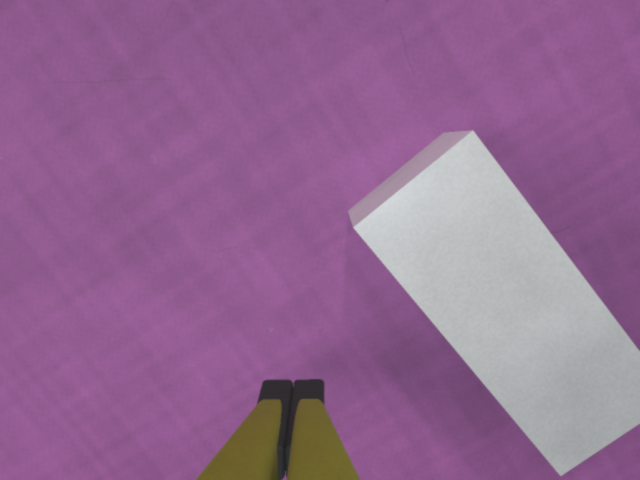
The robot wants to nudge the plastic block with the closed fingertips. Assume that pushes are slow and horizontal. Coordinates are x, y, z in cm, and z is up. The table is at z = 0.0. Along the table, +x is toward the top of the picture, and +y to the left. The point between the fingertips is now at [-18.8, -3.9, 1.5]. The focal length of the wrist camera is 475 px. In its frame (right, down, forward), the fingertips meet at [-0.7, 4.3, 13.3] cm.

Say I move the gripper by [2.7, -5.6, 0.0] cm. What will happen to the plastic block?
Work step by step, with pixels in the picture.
The push goes from [293, 392] to [501, 301].
In the picture, it goes mostly right.
The center of mass is at [500, 298].
The push's line passes through the center of mass.
Pushing right, through the center of mass, slides it with almost no turn.
Answer: It slides along with almost no turn.
